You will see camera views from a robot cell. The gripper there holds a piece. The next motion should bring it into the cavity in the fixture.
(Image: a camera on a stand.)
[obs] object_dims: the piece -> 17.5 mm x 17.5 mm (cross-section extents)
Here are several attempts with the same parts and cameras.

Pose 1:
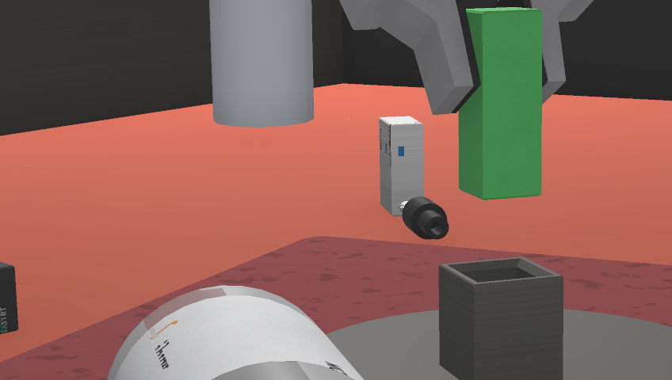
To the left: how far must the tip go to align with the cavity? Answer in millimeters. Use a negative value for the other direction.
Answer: 0.0

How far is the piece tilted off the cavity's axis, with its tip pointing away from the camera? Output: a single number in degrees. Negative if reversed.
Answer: 0

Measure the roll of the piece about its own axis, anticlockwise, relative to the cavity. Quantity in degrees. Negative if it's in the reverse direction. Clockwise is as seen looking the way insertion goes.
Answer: 0

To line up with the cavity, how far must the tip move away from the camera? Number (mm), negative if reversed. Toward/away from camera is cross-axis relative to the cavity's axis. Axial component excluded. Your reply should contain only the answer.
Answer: 0.0
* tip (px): (499, 193)
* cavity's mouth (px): (499, 269)
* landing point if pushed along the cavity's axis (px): (499, 269)
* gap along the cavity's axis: 22.1 mm

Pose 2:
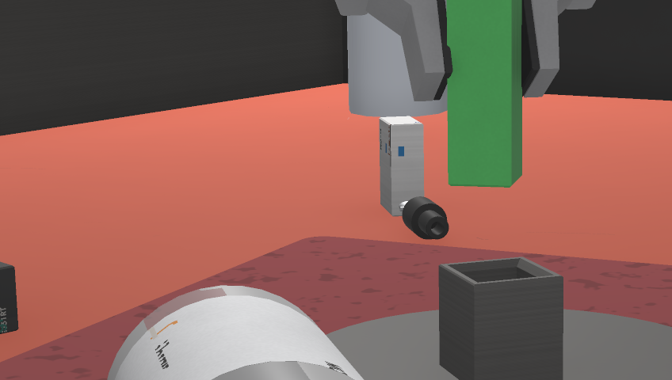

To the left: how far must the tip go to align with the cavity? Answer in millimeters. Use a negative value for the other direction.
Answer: -3.9

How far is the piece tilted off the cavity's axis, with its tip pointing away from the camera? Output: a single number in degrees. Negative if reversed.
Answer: 0

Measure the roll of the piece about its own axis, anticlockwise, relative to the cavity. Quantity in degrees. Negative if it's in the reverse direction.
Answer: -34

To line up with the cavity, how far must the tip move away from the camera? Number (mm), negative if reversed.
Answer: 3.7
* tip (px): (485, 181)
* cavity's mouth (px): (499, 269)
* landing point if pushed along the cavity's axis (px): (485, 272)
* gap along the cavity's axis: 26.1 mm

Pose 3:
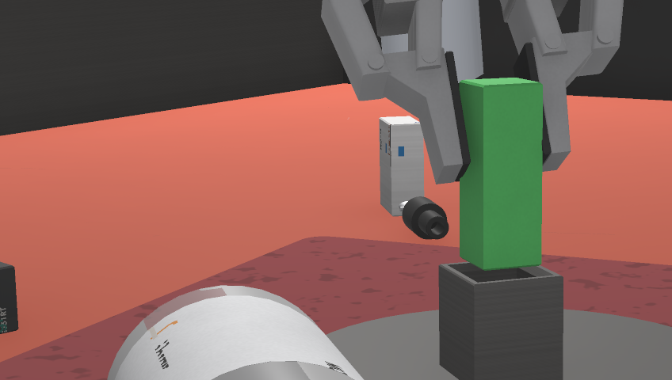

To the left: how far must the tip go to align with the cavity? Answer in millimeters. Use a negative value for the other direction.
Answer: 0.1

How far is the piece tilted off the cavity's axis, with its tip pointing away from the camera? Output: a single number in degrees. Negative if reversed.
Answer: 0

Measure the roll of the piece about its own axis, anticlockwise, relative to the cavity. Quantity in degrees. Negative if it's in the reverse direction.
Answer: 0

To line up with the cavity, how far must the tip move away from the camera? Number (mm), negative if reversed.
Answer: 0.0
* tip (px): (499, 262)
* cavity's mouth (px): (499, 269)
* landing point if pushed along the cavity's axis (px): (499, 269)
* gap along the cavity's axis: 2.2 mm

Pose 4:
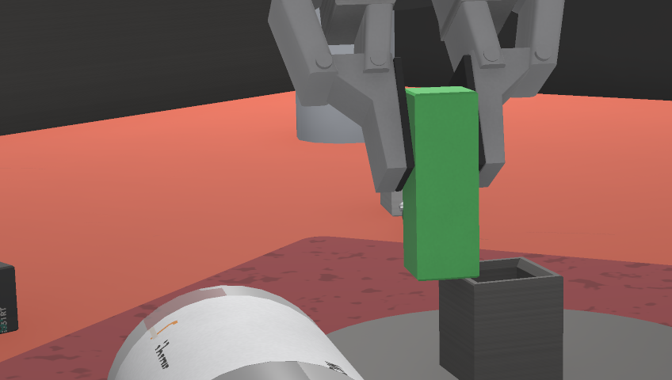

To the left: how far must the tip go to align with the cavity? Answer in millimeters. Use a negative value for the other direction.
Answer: -16.5

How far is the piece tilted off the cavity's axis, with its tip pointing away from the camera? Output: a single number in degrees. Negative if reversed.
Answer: 0

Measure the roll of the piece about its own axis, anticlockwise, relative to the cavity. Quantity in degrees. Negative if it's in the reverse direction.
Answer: -8

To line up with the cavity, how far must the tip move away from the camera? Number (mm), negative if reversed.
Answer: 6.8
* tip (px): (441, 273)
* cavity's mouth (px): (499, 269)
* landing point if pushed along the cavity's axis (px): (441, 275)
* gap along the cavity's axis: 0.7 mm

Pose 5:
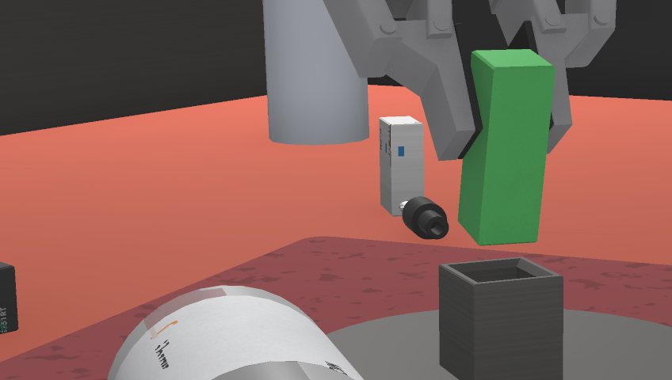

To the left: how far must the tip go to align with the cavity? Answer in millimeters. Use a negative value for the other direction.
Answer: -0.8

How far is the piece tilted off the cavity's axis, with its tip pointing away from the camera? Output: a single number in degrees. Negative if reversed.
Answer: 11

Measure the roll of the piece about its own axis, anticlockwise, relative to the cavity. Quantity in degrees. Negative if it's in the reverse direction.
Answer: -2

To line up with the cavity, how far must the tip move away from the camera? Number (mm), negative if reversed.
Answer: -1.6
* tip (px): (496, 232)
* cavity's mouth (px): (499, 269)
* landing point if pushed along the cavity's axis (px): (496, 268)
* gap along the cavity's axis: 10.4 mm

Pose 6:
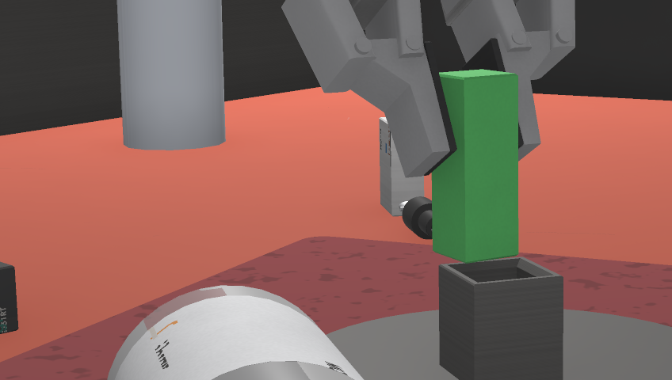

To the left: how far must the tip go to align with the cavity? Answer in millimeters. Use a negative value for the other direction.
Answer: -6.9

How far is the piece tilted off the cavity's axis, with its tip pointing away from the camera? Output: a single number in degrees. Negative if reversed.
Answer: 0

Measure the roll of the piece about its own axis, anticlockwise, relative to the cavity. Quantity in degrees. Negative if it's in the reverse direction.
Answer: 10
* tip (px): (475, 254)
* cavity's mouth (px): (499, 269)
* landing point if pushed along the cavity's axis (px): (475, 270)
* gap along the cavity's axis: 4.6 mm

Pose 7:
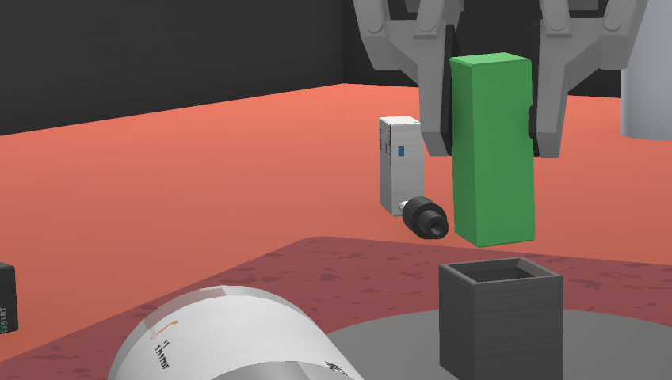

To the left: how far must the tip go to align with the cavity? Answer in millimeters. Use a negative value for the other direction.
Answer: -1.5

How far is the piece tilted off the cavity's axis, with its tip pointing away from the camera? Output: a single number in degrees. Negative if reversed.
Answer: 3

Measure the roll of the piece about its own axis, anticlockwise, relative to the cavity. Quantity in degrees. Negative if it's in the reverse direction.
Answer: -1

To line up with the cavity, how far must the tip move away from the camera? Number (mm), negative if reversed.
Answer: -2.9
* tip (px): (494, 237)
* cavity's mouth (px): (499, 269)
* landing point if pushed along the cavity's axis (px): (494, 267)
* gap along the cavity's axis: 8.7 mm

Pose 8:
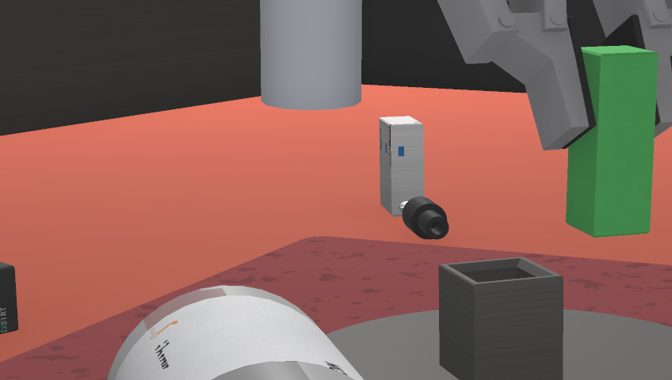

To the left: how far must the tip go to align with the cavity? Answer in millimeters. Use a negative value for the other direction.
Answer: 30.2

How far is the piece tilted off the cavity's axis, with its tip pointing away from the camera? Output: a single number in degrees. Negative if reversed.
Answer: 2

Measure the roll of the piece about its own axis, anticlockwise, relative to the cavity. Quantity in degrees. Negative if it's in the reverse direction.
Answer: 0

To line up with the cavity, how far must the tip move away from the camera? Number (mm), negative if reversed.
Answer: -9.9
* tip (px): (607, 229)
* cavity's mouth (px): (499, 269)
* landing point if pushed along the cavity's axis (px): (606, 263)
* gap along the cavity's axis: 10.1 mm
